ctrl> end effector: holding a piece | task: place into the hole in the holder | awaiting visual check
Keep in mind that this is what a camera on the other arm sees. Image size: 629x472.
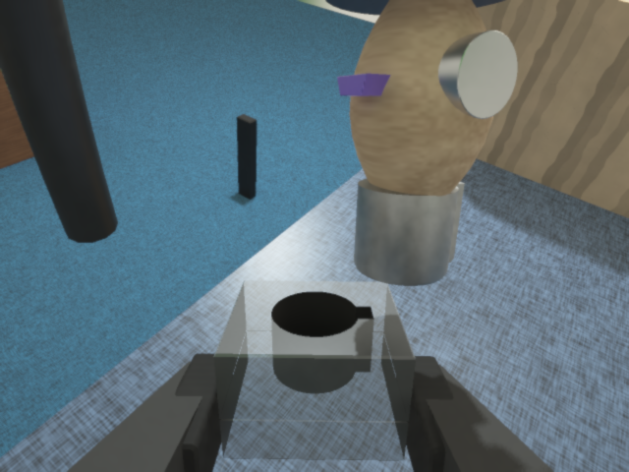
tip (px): [399, 267]
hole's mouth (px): [315, 311]
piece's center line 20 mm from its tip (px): [409, 162]
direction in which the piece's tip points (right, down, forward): [-0.02, 0.95, 0.32]
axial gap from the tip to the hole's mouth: 11.0 mm
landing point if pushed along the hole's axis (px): [394, 316]

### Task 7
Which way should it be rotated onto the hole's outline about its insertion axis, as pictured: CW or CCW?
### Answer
CW

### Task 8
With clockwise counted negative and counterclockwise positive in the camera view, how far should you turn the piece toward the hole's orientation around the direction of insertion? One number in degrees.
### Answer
-26°

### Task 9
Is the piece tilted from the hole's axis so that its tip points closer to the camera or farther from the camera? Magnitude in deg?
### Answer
1° closer
